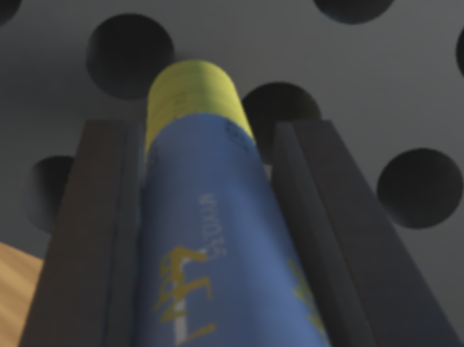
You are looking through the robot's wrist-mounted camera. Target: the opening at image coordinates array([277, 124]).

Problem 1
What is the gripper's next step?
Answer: Move the gripped battery 15.4 mm right and 11.2 mm farther from the camera. Then push it straight in.
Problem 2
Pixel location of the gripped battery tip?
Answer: [192, 101]
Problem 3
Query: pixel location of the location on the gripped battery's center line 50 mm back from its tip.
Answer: [223, 307]
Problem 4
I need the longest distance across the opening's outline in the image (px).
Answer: 89 px
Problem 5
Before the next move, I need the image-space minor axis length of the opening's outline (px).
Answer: 83 px
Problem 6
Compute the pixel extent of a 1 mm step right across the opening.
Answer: 4.7
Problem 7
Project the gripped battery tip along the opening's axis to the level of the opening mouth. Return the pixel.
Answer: [192, 98]
